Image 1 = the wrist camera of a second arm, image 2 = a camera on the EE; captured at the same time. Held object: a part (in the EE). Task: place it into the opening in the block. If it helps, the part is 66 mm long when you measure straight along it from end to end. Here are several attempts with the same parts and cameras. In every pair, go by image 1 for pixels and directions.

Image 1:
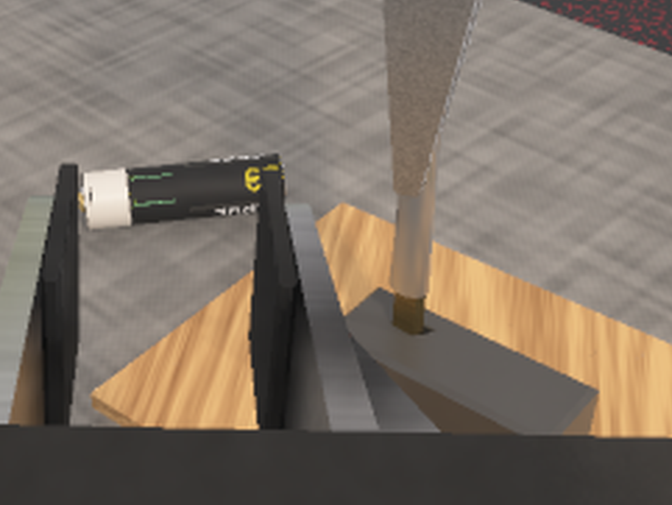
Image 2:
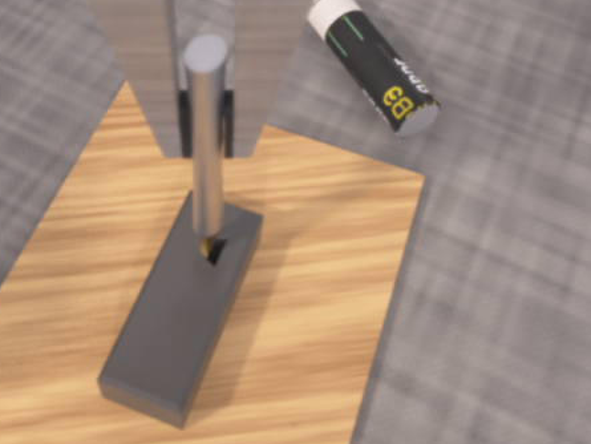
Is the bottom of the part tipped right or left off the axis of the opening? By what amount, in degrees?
0 degrees
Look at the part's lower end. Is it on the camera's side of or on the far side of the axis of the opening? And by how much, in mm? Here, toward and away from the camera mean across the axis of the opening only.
Camera's side, 1 mm
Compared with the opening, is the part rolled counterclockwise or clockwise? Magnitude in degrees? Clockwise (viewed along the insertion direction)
Clockwise, 2 degrees
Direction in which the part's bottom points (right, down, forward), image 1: [0.05, 0.77, 0.64]

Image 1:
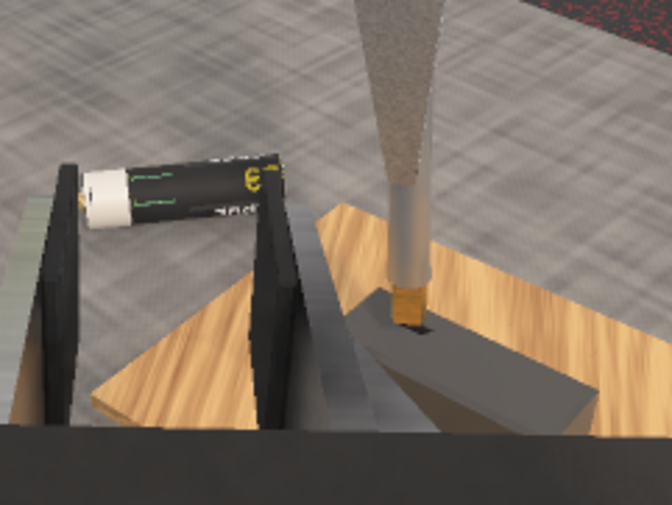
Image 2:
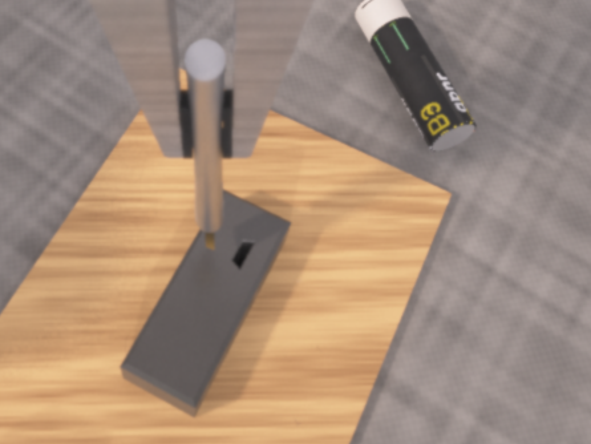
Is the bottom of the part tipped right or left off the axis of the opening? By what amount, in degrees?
Right, 3 degrees
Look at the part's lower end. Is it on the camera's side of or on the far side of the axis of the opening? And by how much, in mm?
Camera's side, 8 mm
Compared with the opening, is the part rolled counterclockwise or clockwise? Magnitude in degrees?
Counterclockwise, 27 degrees
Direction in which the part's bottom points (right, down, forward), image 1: [0.11, 0.76, 0.64]

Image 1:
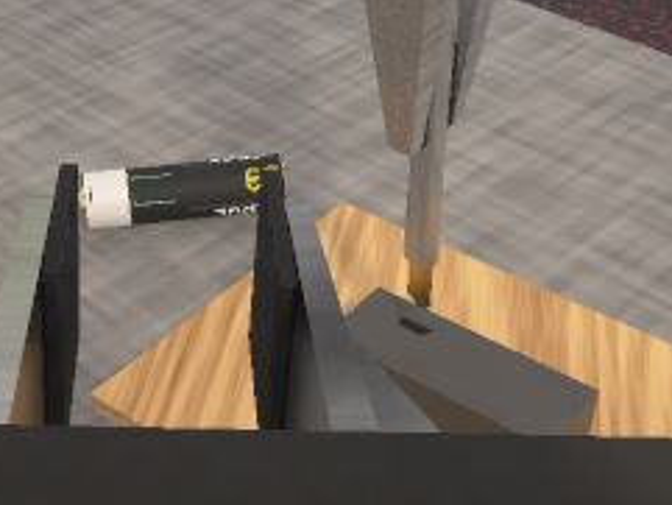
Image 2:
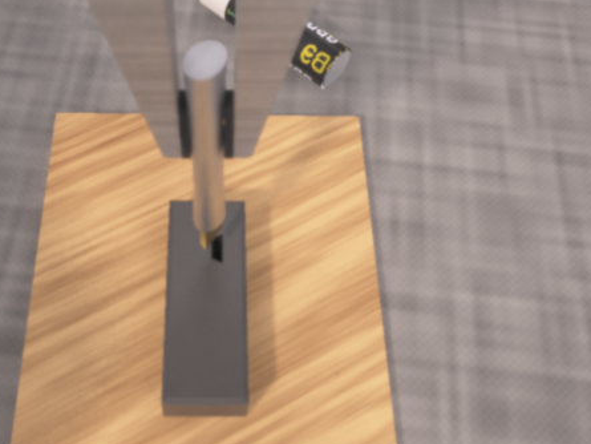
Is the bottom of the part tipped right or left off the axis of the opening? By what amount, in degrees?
Right, 1 degree
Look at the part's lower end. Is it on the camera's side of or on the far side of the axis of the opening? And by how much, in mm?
Camera's side, 2 mm
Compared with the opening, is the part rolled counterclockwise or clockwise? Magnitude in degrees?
Clockwise, 31 degrees
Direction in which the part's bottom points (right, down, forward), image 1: [0.06, 0.77, 0.63]
